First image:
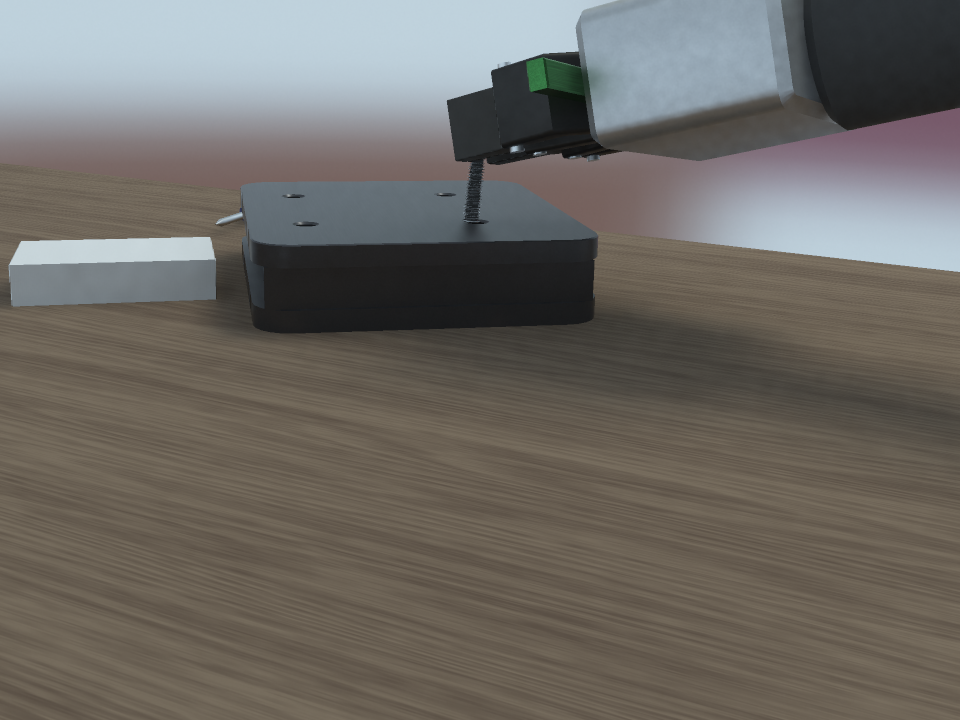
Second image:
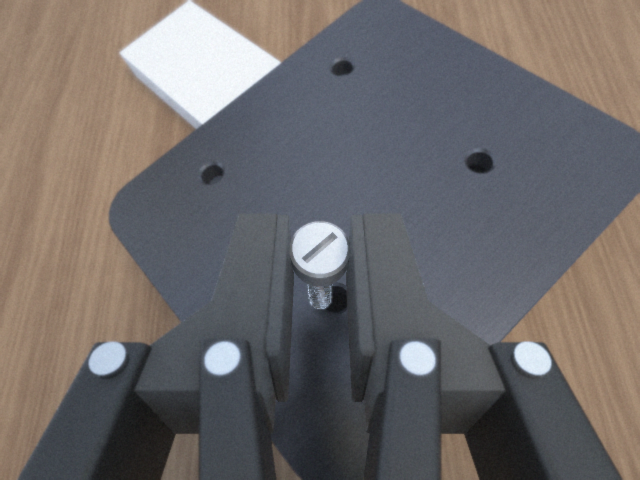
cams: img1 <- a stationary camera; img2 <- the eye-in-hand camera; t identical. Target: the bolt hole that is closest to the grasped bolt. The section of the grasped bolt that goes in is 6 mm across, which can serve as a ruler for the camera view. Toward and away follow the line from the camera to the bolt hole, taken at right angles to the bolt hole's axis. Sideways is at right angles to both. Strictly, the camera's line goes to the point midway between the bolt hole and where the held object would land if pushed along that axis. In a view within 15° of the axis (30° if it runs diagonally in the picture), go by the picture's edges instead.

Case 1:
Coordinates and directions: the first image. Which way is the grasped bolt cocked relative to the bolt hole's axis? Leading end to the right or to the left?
Left

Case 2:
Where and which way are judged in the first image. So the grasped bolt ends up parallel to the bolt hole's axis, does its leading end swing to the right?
Yes

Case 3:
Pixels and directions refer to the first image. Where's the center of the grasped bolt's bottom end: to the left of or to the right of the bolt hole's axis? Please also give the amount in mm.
1.9 mm left

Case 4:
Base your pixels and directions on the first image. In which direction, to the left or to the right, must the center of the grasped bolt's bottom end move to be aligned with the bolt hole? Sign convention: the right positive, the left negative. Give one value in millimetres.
1.9

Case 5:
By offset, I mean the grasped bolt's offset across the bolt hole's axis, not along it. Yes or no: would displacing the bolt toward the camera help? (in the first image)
No

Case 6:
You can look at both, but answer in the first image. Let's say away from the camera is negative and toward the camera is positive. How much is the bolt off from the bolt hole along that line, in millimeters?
+3.5 mm

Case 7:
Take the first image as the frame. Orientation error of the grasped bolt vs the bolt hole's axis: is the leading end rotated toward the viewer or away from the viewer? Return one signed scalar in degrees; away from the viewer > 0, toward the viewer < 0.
-7

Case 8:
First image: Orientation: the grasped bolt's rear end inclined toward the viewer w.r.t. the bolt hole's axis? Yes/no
No
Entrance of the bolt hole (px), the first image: [476, 221]
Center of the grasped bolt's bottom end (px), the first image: [470, 221]
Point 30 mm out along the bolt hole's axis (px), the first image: [478, 132]
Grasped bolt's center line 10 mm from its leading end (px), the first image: [474, 192]
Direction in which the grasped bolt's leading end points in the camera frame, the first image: [-0.11, 0.98, 0.17]
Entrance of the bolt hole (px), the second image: [335, 298]
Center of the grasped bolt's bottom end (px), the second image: [319, 298]
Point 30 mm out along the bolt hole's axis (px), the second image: [318, 256]
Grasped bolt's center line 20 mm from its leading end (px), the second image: [319, 274]
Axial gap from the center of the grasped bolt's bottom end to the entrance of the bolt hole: 0.5 mm
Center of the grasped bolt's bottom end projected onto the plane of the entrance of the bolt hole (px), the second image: [320, 299]
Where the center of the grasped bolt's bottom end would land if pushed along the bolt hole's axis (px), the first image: [470, 223]
